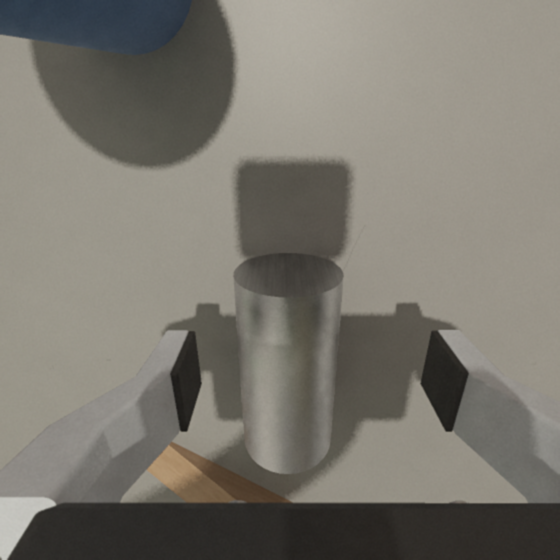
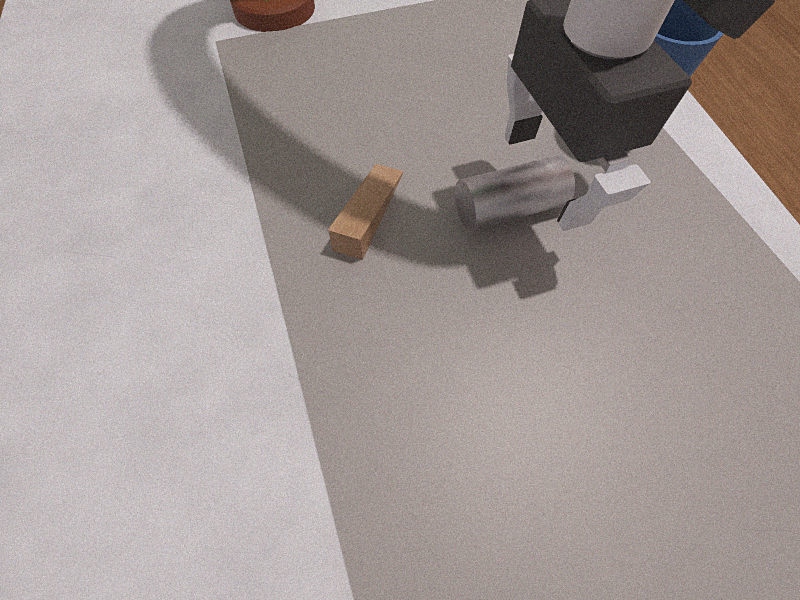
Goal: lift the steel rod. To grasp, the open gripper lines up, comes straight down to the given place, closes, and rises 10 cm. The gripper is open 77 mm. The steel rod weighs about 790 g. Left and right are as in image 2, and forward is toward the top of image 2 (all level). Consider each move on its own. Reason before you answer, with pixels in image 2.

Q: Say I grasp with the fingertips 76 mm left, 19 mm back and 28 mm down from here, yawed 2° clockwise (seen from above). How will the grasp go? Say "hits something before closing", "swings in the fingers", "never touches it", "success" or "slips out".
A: Open fingertips: [424, 184] and [457, 260]
Their height above the table: 11 mm
Way in: clear.
Between the pads: nothing. They close 8 mm to the side of it.
Answer: never touches it

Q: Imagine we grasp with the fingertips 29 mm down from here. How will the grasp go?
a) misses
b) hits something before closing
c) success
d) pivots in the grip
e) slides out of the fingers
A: Open fingertips: [513, 169] and [557, 240]
Their height above the table: 10 mm
Way in: clear.
The fingers overlap it by 30 mm from their tips.
Width at the pads: 39 mm
Once gripped, the pads press on it head-on.
Weight: about 790 g
Center of mass: [513, 193], 18 mm horizontally from the middle of where it's gripped
The pads can hold that.
Answer: c

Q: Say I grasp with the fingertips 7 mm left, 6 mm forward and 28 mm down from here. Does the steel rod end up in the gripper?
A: Open fingertips: [504, 162] and [547, 233]
Their height above the table: 12 mm
Way in: clear.
The fingers overlap it by 28 mm from their tips.
Width at the pads: 39 mm
Once gripped, the pads press on it head-on.
Weight: about 790 g
Center of mass: [513, 193], 12 mm horizontally from the middle of where it's gripped
The pads can hold that.
Answer: Yes

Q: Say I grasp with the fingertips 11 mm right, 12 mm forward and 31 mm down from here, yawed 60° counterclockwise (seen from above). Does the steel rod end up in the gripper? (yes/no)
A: Open fingertips: [498, 186] and [593, 201]
Their height above the table: 8 mm
Way in: a finger hits the steel rod at [504, 170].
Answer: no

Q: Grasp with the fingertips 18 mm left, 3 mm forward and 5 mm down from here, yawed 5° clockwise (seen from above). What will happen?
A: Open fingertips: [501, 143] and [538, 219]
Their height above the table: 34 mm
Way in: clear.
The fingers overlap it by 6 mm from their tips.
They meet a corner or a slope.
That's too steep for friction to hold.
Answer: It slips out of the fingers as they lift.

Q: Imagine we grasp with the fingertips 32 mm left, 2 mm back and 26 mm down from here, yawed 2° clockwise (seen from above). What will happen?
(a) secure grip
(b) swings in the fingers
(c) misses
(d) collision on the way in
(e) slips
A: Open fingertips: [477, 167] and [514, 240]
Their height above the table: 13 mm
Way in: clear.
The fingers overlap it by 26 mm from their tips.
Width at the pads: 39 mm
Once gripped, the pads press on it head-on.
Weight: about 790 g
Center of mass: [513, 193], 13 mm horizontally from the middle of where it's gripped
The pads can hold that.
Answer: a
